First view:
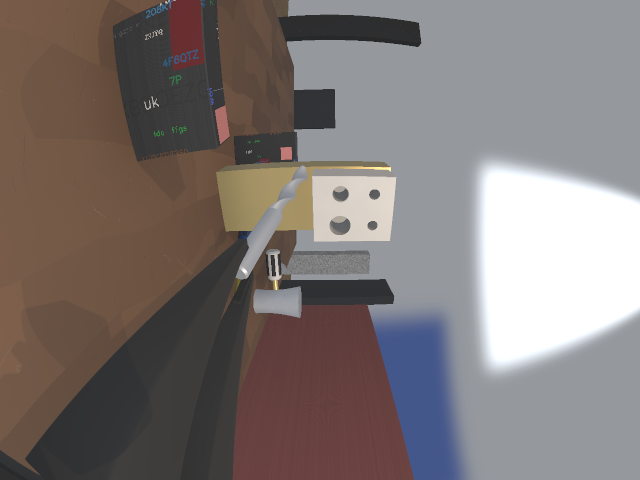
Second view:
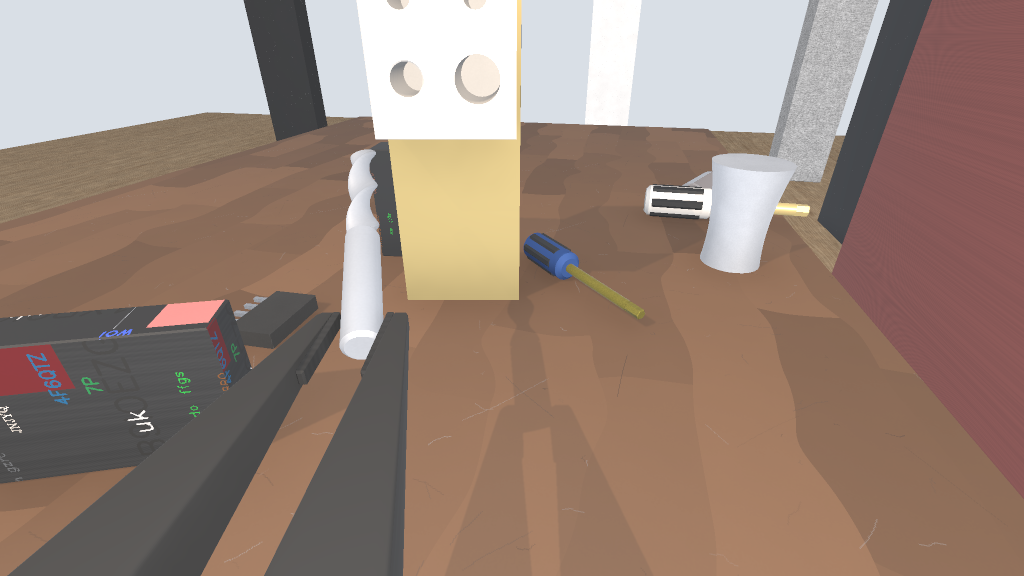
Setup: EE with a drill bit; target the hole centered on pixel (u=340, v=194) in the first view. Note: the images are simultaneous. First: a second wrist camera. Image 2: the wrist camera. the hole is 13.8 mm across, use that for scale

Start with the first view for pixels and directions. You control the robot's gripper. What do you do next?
Tilt the drill bit's tail end 13.5 degrees right and 13.4 degrees up in the image, pivoting on its leading end. Shift the drill bit 31 mm right and 21 mm down in the image. Then slide it straight in.
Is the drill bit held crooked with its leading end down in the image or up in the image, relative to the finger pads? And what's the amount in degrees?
Up, 13.2 degrees
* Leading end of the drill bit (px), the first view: (304, 171)
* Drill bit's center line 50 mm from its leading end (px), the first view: (281, 203)
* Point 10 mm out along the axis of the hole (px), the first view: (341, 197)
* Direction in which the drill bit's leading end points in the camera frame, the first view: [0.23, -0.65, 0.72]
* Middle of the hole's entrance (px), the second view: (405, 79)
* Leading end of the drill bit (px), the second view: (363, 155)
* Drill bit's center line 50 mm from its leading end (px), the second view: (362, 217)
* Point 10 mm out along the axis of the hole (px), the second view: (400, 81)
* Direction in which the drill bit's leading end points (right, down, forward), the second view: [-0.23, -0.66, 0.72]
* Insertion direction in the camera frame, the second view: [0.00, -0.48, 0.88]
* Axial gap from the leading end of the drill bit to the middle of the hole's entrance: 4 mm
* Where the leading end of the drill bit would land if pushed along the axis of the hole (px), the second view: (365, 153)
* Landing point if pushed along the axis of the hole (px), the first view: (304, 170)
